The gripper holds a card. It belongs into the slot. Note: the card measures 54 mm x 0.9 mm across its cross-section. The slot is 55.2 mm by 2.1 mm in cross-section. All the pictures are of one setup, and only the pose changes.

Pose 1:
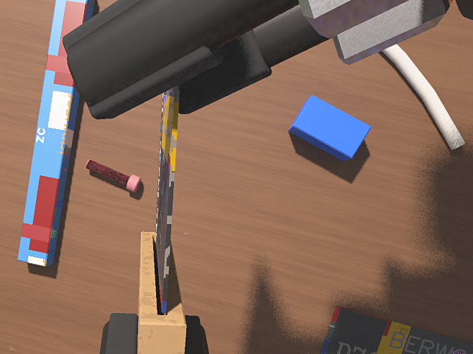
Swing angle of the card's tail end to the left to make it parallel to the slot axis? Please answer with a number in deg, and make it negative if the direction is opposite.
0
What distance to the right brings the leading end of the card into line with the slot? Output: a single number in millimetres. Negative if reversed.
-0.3
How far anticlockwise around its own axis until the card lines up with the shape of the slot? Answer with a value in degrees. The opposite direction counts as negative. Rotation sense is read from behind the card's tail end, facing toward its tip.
0
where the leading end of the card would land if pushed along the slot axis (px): (159, 266)

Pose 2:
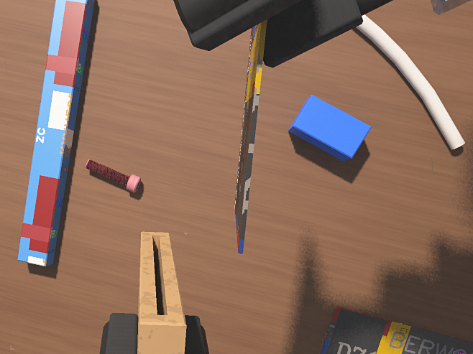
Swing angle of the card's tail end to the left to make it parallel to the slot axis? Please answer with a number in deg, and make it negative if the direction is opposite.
0
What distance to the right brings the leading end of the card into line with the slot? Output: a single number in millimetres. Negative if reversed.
-18.8
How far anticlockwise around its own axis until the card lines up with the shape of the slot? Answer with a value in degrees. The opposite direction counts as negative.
10
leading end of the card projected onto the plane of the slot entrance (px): (232, 271)

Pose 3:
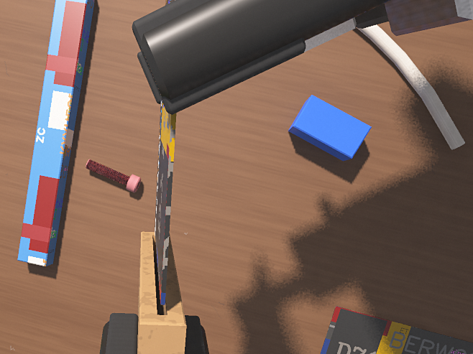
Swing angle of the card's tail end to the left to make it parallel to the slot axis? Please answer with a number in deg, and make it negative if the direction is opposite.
0
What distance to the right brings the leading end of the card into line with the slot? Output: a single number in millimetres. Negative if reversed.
0.0
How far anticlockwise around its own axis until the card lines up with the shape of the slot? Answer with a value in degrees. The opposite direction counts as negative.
0
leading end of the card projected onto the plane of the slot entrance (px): (158, 266)

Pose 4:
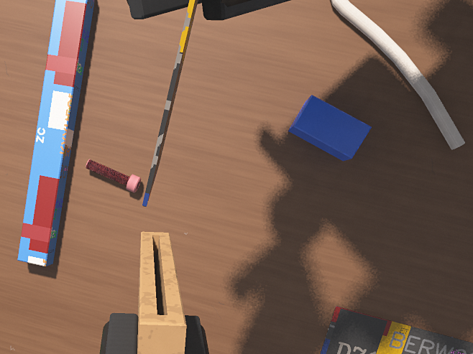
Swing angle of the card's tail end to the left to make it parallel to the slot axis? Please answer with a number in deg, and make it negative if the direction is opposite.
11
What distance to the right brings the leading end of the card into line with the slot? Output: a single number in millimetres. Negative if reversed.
2.5
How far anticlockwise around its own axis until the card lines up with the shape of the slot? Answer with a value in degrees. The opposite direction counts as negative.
4
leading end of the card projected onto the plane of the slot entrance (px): (148, 259)

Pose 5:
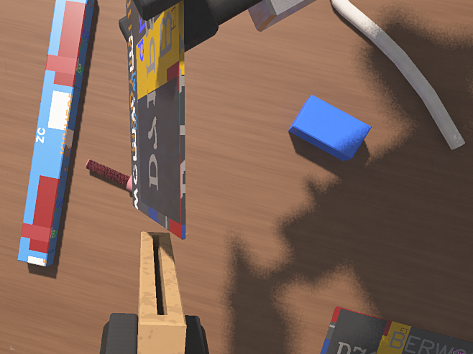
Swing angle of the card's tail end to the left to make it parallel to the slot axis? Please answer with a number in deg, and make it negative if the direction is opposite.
-4
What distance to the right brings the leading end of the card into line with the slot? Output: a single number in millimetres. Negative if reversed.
1.8
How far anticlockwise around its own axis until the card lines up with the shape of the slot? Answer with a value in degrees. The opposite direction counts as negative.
-11
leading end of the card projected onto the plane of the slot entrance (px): (150, 271)

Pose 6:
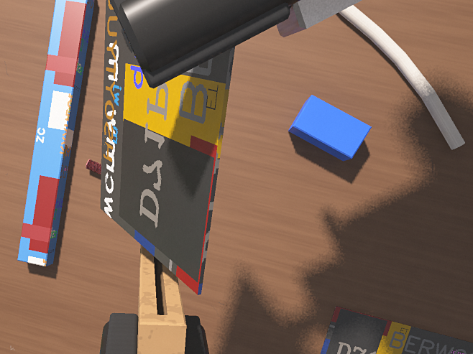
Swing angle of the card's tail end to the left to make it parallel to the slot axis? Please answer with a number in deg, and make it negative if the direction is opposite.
2
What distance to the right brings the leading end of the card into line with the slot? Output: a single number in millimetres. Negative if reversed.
4.5
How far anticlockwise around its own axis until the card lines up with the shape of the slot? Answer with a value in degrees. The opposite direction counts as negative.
-27
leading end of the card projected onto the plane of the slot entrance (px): (140, 265)

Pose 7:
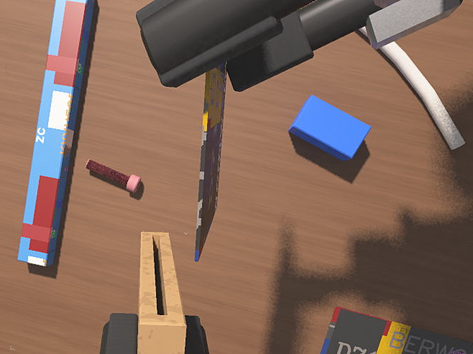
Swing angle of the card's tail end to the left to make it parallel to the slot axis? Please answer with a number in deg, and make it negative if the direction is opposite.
-1
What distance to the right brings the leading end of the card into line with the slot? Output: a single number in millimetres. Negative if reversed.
-12.4
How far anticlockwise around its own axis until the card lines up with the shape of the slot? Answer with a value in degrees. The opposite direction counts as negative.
13
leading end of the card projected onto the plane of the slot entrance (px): (205, 251)

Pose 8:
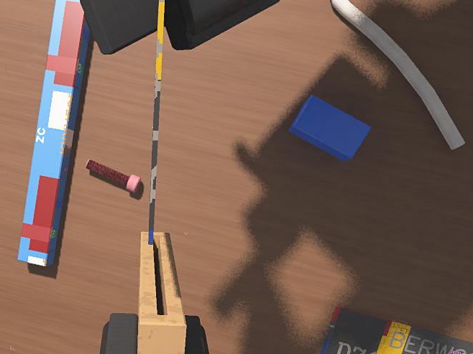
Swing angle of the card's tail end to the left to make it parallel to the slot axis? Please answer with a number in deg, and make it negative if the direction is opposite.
0
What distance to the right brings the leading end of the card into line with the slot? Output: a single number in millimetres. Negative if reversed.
2.4
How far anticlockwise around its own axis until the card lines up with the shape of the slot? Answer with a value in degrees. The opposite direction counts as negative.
1
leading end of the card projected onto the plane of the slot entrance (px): (148, 270)
